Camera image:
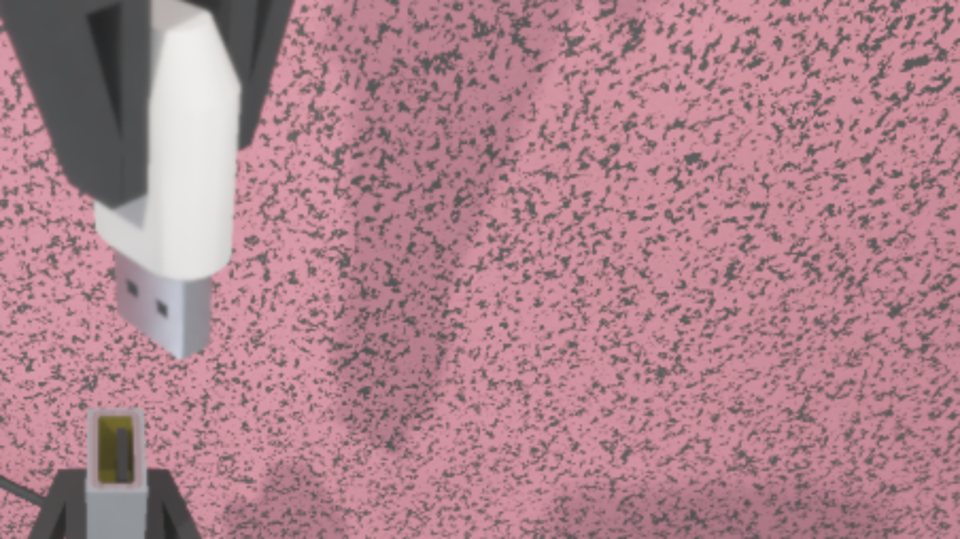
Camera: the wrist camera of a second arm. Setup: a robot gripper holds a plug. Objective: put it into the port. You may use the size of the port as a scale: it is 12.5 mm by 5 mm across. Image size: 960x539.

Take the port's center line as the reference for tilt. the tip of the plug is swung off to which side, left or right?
right
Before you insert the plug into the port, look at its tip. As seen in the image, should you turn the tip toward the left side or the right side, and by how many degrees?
The left side, 3 degrees
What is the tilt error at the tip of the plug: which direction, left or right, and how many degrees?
Right, 3°
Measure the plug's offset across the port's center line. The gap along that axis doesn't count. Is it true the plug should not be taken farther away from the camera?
No
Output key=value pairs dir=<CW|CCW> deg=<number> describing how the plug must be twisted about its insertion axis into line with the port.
dir=CW deg=38
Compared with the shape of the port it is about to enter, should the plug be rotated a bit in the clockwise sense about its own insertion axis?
Yes
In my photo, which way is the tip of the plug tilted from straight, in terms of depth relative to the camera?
Toward the camera
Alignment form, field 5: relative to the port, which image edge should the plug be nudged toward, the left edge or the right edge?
Left edge
